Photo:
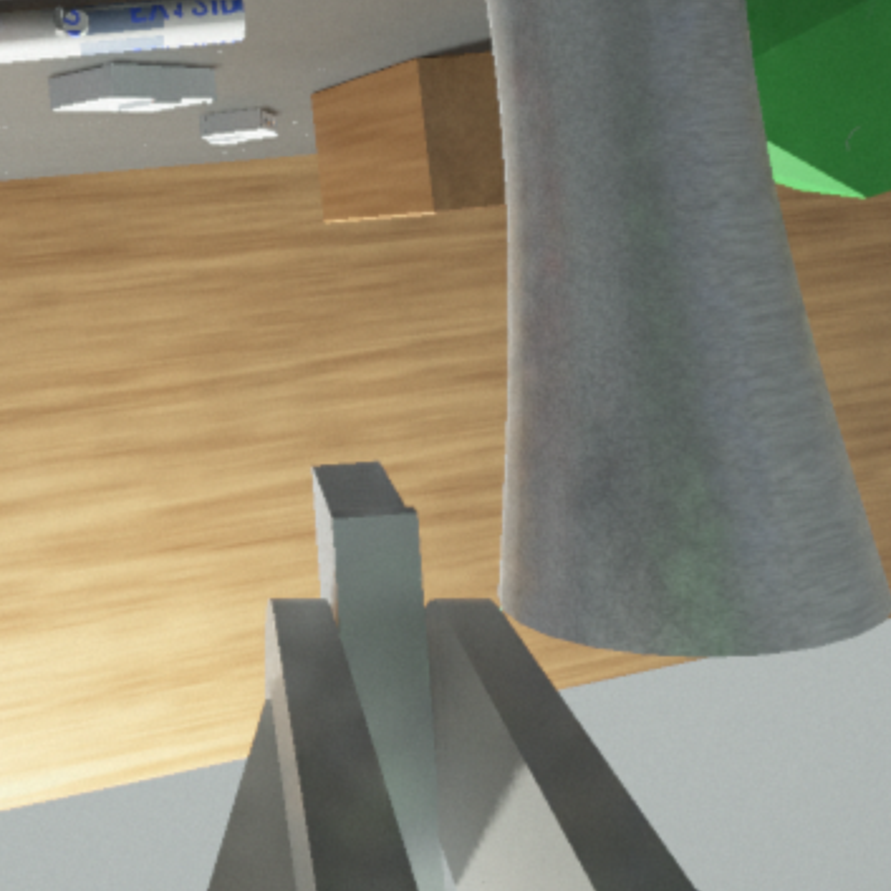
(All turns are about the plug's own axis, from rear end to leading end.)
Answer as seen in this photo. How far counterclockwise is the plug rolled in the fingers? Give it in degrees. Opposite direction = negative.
+4
